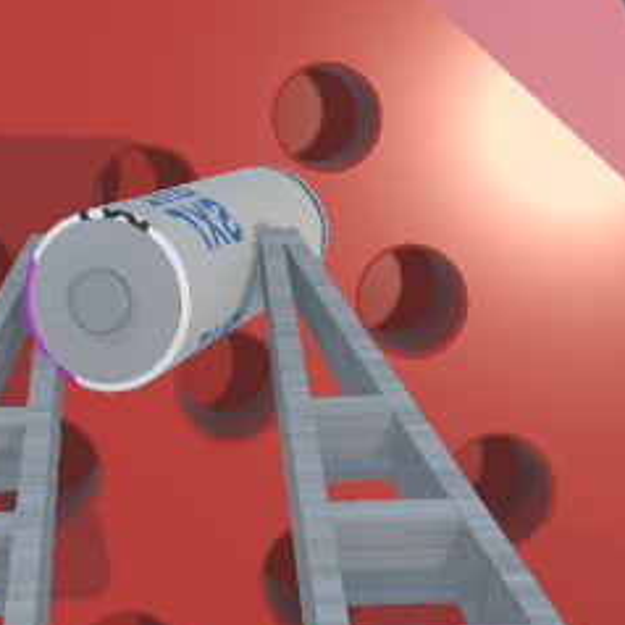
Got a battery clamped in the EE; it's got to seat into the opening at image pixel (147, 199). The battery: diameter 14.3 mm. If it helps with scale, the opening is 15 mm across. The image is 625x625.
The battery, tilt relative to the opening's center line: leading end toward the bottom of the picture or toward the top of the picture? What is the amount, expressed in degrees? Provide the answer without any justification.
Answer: Up, 1°

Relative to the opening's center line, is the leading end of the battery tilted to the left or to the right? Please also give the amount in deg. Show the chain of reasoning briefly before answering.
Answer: Leading end at [265, 230]
50 mm back along its center line: [103, 300]
If it were straight, that would be at [323, 294]
The difference has a component of 217.7 px to the left
At about 12.7 px/mm, that's 217.7 / 12.7 = 17.1 mm
Its back end leans asin(17.1 / 50) = 20° that way, so its leading end points to the right
Answer: Right, 20°

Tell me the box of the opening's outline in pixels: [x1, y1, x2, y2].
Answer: [96, 147, 198, 252]

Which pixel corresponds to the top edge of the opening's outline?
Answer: [147, 147]

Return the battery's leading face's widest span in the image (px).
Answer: 131 px

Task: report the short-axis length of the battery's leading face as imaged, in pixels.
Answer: 121 px

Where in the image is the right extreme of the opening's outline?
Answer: [198, 199]

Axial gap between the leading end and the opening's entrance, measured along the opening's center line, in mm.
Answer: Can't tell exactly when looking along the axis: roughly 36 to 58 mm. A look from the side would settle it.

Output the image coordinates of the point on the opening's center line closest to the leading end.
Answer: [151, 234]

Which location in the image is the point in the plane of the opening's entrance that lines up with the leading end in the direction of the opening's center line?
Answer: [235, 196]

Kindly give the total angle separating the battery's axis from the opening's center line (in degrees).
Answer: 20°
